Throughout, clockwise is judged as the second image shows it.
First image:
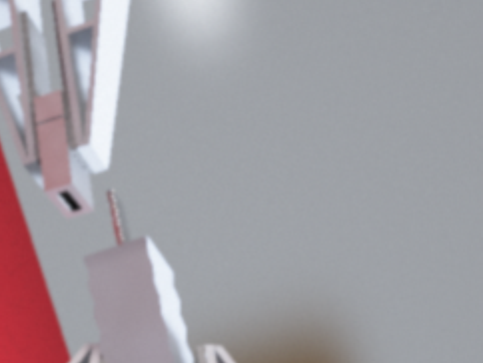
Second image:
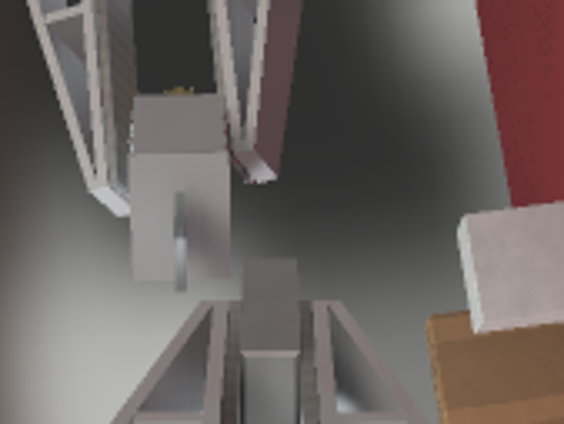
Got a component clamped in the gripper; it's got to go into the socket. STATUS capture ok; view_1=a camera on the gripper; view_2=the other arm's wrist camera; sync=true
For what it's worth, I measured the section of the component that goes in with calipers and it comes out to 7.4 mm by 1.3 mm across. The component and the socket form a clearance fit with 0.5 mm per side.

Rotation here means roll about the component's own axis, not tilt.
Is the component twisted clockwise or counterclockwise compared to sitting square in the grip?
Clockwise

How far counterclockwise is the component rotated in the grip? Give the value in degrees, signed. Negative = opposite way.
-17.7
